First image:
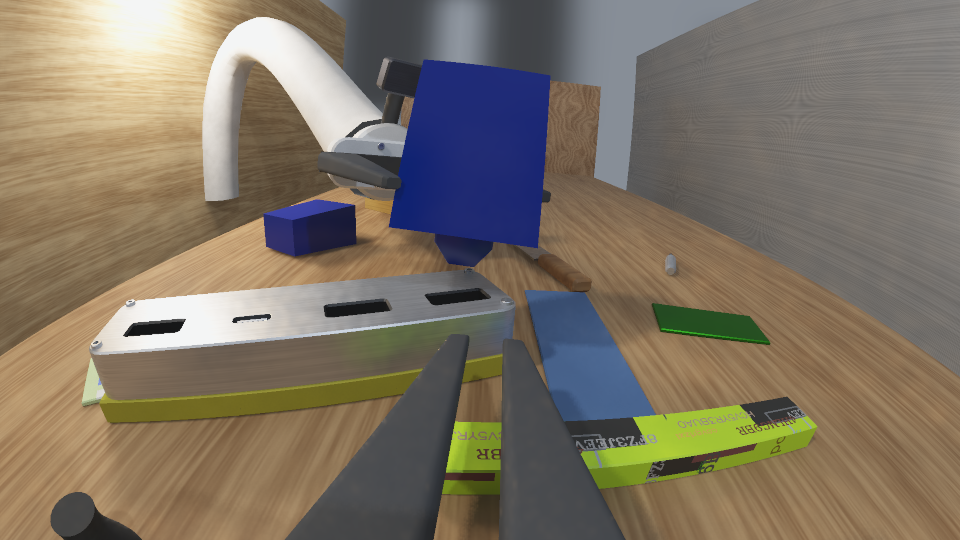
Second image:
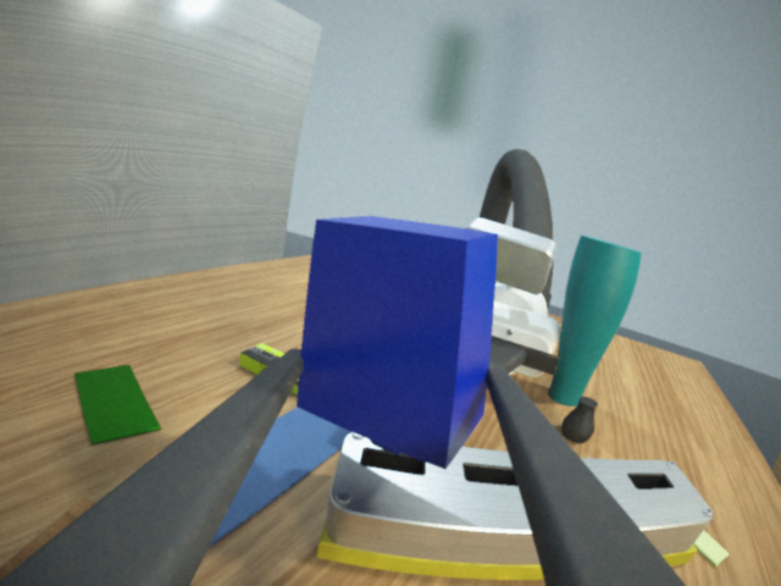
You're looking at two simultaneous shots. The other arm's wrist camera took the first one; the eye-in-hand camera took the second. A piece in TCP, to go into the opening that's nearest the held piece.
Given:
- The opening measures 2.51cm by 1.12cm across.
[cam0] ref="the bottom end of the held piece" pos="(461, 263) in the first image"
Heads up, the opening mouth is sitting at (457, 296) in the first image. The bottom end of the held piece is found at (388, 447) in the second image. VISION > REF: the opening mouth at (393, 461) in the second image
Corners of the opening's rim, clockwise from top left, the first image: (425, 294), (479, 288), (490, 297), (433, 304)
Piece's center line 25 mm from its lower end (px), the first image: (468, 207)
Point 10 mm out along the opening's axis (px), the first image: (458, 274)
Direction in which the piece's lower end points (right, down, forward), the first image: [-0.14, 0.95, 0.28]
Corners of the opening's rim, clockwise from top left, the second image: (364, 447), (423, 457), (423, 474), (361, 464)
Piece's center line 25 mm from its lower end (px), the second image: (393, 390)
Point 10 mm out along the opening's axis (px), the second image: (397, 442)
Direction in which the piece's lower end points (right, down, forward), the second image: [-0.08, 0.96, 0.27]
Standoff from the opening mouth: 12.0 mm
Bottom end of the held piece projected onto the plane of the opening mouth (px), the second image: (383, 470)
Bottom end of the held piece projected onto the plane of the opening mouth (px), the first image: (460, 289)

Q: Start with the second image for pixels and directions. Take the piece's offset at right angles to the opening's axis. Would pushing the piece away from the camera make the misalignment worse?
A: No

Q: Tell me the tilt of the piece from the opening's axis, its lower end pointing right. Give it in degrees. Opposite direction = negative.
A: 5.5

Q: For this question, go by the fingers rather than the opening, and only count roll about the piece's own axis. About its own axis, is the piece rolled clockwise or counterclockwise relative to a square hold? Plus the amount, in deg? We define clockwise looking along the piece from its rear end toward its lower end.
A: 26.9° clockwise

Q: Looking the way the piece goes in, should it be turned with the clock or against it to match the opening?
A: Against it

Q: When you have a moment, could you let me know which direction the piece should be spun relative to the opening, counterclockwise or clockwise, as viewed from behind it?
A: Counterclockwise
